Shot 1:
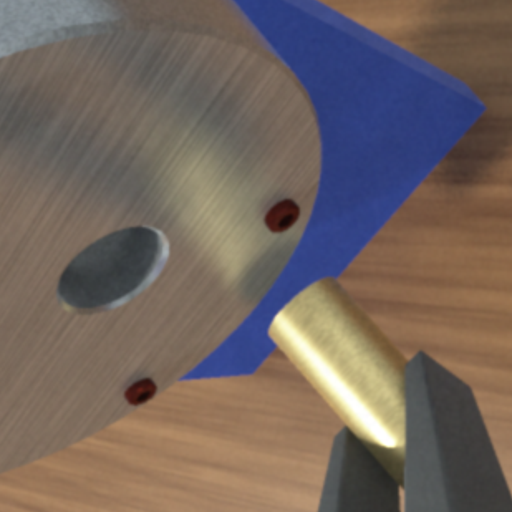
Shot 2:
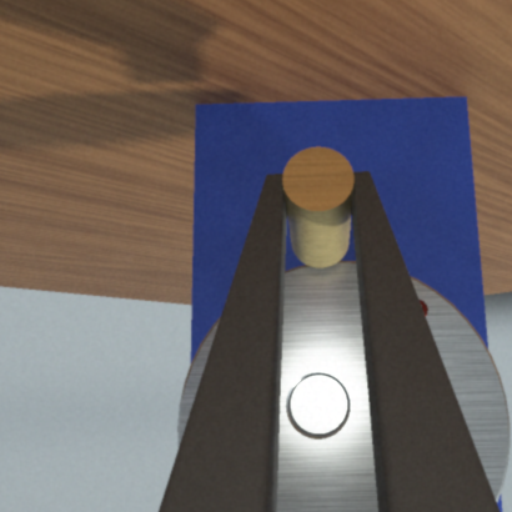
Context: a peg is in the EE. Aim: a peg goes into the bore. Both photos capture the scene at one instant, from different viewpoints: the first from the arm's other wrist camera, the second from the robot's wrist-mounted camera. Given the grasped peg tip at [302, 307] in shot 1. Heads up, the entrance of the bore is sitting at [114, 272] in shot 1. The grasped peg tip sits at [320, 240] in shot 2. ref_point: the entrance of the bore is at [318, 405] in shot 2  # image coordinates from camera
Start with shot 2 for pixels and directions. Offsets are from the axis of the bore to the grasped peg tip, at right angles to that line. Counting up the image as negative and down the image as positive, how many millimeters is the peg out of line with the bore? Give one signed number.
-43 mm
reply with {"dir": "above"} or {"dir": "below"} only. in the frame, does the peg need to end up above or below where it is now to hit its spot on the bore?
{"dir": "below"}
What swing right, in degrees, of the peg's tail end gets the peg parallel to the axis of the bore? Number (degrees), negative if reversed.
0.3
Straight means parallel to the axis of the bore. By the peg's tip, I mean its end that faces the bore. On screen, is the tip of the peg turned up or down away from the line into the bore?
down
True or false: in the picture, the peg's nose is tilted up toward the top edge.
False
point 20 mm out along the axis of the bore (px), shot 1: [194, 382]
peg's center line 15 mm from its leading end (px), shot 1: [357, 369]
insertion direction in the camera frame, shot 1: [-0.59, -0.78, 0.21]
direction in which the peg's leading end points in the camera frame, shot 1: [-0.65, -0.75, 0.09]
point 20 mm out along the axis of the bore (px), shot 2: [317, 406]
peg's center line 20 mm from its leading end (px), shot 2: [319, 211]
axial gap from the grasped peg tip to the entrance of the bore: 4 mm
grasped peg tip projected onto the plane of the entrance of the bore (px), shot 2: [320, 243]
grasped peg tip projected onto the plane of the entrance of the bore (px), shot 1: [289, 289]
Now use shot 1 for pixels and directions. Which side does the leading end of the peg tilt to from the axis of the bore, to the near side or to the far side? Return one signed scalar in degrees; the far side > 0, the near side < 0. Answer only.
-6.9
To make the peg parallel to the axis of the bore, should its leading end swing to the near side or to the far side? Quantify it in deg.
6.9° to the far side
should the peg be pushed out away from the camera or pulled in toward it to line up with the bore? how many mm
pulled in toward the camera, 38 mm
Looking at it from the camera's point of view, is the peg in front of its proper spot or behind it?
behind
